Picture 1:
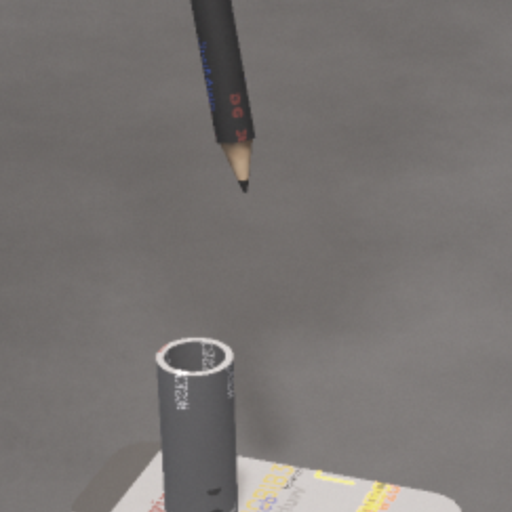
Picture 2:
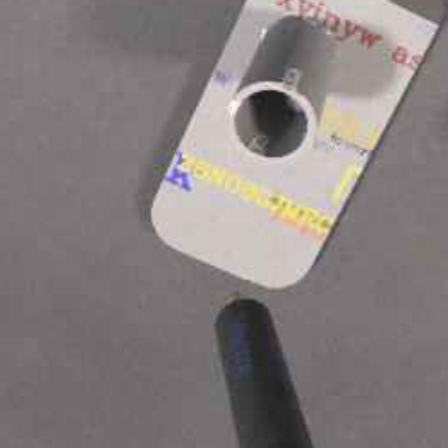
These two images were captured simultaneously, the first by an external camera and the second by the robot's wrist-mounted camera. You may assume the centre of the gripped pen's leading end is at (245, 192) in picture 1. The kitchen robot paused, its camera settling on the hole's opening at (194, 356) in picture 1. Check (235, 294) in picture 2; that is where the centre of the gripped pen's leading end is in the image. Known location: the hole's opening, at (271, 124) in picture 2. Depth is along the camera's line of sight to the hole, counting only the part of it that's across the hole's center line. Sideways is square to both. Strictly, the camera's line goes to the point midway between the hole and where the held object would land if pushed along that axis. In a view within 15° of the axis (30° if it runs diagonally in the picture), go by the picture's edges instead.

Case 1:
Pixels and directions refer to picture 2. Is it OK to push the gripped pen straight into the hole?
Not yet. Swing the gripped pen's tail end 13° left and 13° farther from the camera, pivoting on its leading end. Shift the gripped pen 0.0043 m left and 0.0117 m closer to the camera. Then slide it straight in.
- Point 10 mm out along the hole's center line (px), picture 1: (192, 318)
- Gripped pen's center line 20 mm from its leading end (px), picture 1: (229, 101)
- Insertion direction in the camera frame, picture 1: [-0.05, 0.85, 0.53]
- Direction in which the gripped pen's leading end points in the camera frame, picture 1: [0.13, 0.94, 0.30]
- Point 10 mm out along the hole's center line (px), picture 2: (262, 145)
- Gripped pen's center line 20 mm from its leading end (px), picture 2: (250, 349)
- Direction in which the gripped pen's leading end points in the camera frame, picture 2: [-0.30, -0.23, 0.93]
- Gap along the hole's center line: 0.0406 m
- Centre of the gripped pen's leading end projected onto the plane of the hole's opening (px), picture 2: (273, 184)
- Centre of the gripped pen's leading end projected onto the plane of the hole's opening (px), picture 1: (250, 353)
